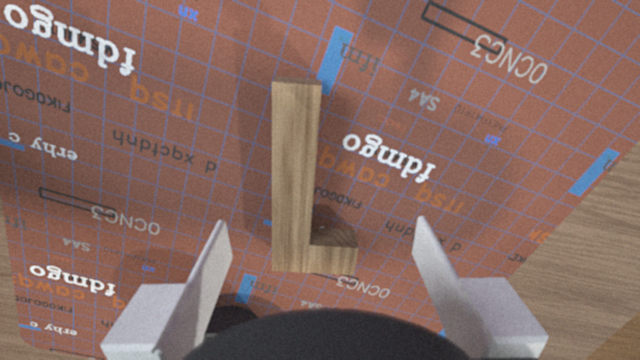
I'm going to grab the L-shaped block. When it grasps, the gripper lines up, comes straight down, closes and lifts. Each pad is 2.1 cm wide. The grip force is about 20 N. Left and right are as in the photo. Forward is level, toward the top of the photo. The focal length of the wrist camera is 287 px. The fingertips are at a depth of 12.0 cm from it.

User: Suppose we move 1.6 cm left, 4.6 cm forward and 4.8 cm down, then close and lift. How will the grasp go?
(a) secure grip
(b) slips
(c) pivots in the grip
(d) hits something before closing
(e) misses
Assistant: a

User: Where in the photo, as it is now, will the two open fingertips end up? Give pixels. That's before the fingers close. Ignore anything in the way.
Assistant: (209, 101) and (366, 98)

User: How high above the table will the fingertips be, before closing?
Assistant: 1.4 cm

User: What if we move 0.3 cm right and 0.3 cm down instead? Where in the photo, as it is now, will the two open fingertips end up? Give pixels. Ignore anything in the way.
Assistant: (239, 235) and (420, 231)

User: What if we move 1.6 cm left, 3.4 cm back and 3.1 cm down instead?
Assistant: (224, 251) and (359, 248)

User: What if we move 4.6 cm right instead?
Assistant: (338, 238) and (522, 234)

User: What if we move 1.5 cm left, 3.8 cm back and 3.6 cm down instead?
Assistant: (229, 250) and (359, 248)
